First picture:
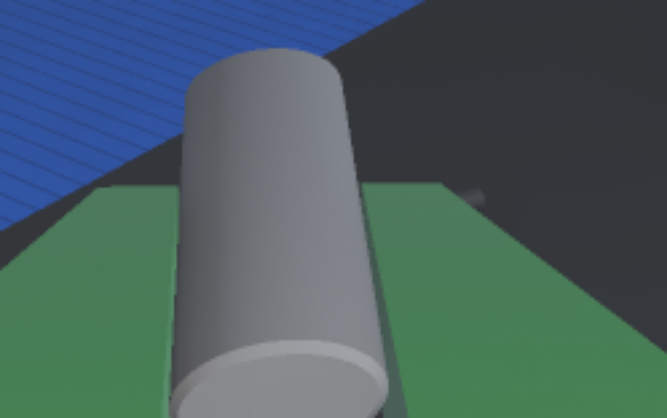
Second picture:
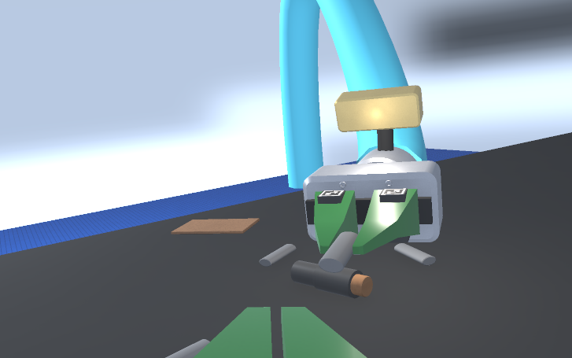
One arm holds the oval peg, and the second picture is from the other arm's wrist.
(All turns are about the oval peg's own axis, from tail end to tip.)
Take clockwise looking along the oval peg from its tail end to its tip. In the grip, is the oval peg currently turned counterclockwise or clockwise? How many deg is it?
Counterclockwise, 9°
